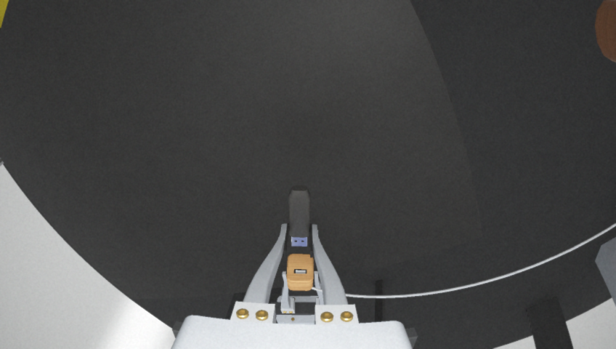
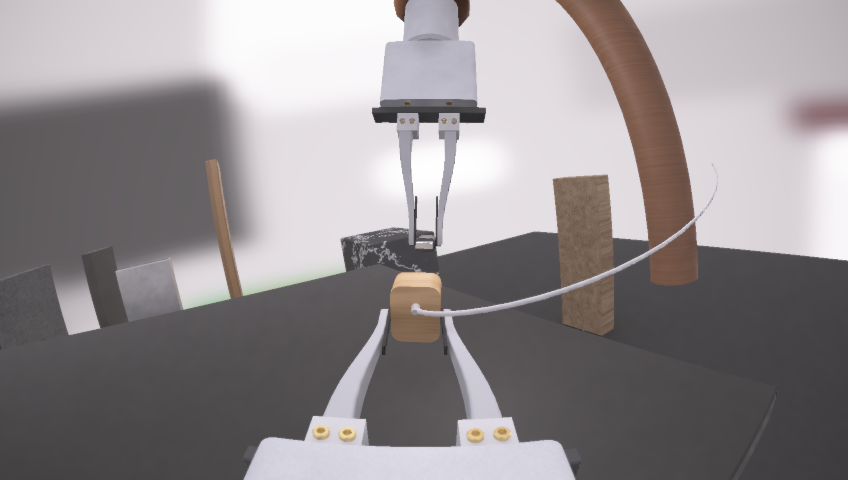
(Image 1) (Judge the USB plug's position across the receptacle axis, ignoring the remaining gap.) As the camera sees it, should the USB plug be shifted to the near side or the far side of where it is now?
the far side
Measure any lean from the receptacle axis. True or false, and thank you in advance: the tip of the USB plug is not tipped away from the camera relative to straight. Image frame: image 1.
True
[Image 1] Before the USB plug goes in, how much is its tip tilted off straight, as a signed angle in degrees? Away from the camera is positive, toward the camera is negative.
-12°
